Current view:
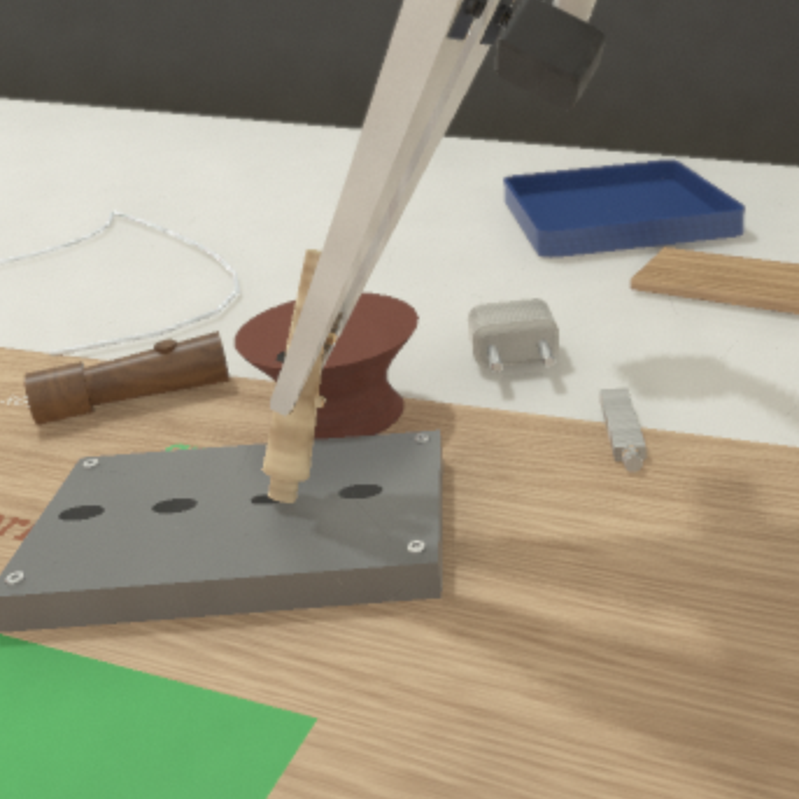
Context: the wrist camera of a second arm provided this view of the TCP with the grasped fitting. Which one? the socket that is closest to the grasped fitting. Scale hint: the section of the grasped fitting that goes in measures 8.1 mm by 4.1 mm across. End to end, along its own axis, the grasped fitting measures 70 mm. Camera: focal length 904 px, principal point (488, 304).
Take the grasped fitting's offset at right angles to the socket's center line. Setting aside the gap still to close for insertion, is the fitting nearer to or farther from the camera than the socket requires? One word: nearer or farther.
nearer
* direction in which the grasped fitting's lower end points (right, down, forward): [-0.19, 0.96, 0.20]
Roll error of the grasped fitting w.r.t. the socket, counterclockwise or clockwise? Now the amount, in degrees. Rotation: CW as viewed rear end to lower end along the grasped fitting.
Unclear from this view: probably between 20 degrees clockwise and 15 degrees counterclockwise. A closer look or another angle would help.
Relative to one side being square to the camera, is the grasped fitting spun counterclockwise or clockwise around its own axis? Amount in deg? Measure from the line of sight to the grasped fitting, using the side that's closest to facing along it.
Can't tell exactly from this view: probably between 41 degrees clockwise and 6 degrees clockwise. A closer look or another angle would help.
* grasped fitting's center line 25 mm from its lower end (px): (294, 414)
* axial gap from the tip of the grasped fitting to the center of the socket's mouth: 1.0 mm
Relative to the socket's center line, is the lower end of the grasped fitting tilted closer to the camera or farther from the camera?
closer
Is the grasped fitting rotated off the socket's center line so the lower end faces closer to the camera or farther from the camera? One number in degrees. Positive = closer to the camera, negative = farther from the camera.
6
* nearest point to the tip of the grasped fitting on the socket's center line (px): (267, 495)
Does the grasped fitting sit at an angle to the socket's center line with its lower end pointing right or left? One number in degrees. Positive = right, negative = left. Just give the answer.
-17
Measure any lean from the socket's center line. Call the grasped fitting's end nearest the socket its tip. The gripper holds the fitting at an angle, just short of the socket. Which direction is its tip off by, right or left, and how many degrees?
Left, 17 degrees
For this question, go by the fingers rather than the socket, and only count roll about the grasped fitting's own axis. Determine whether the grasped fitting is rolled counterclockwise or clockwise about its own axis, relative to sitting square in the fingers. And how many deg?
Can't tell exactly from this view: probably between 23 degrees clockwise and 11 degrees counterclockwise. I'd look again from closer, or from another side.
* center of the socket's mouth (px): (267, 498)
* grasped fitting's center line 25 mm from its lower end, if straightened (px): (267, 420)
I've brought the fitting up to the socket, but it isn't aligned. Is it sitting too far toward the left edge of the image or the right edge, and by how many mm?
The right edge, 3.8 mm
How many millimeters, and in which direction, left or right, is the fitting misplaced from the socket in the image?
3.8 mm, right
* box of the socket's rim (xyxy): [251, 493, 283, 504]
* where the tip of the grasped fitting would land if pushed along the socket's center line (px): (282, 501)
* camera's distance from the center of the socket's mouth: 26.7 cm
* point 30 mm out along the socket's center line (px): (249, 405)
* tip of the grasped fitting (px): (281, 498)
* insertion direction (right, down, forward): [0.06, 0.92, 0.39]
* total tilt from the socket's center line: 18 degrees
